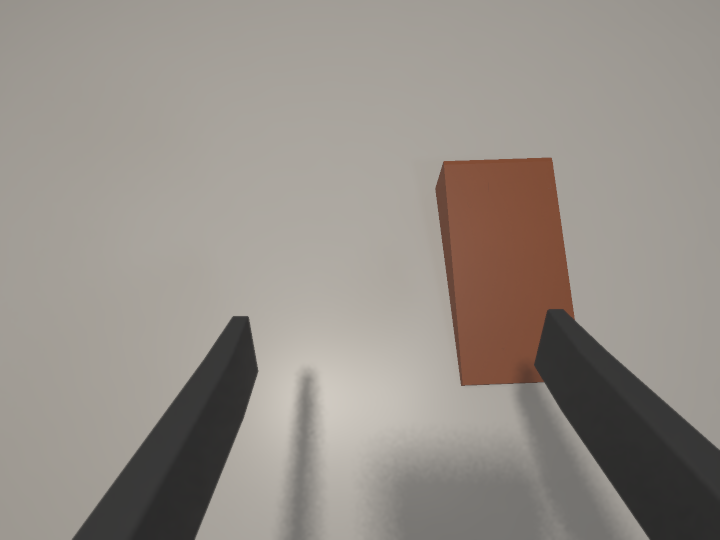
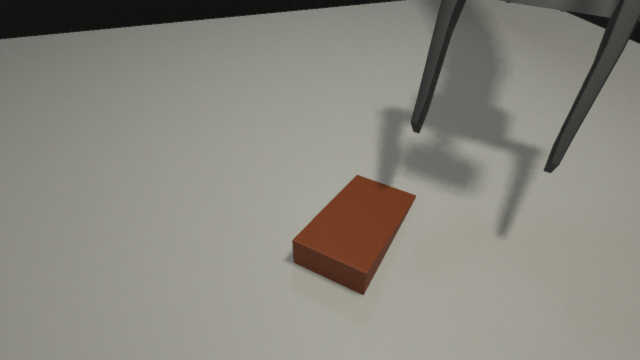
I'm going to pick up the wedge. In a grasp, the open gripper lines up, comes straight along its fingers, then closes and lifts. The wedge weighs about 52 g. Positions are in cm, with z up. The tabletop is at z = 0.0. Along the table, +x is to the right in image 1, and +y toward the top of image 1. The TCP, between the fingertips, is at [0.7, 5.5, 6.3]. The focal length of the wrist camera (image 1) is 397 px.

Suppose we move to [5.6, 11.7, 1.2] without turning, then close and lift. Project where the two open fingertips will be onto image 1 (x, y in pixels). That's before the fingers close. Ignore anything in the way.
[408, 228] and [580, 224]

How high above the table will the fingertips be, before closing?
1.2 cm

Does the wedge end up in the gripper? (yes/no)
yes
